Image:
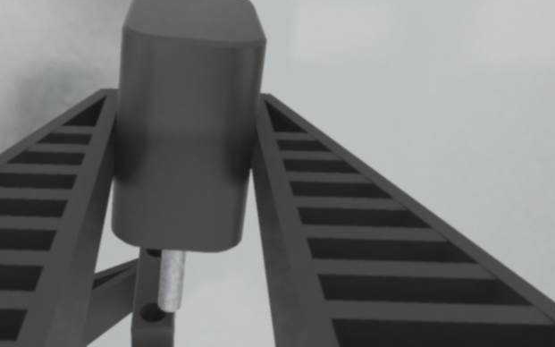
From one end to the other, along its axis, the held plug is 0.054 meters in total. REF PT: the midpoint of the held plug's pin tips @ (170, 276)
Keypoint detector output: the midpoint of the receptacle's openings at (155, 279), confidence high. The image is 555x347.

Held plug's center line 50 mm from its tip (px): (192, 34)
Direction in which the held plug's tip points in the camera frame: [-0.08, 0.94, 0.32]
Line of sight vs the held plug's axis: 55 degrees
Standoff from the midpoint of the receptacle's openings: 2.1 mm
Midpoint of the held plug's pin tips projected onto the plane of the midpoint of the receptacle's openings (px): (170, 284)

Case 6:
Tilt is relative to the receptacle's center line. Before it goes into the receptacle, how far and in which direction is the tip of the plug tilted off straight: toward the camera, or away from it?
5° toward the camera

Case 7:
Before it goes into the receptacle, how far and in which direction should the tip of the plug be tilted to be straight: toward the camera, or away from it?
5° away from the camera

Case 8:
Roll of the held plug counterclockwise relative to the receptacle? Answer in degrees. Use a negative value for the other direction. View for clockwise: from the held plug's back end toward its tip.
0

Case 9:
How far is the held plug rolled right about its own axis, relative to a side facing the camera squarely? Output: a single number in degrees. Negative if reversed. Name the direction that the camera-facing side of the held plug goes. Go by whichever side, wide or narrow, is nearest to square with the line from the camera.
+1

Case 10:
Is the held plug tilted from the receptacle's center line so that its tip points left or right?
Left

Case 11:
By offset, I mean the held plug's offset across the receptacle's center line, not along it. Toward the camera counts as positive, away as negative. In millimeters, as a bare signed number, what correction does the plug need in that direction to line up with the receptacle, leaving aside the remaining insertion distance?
-1.7
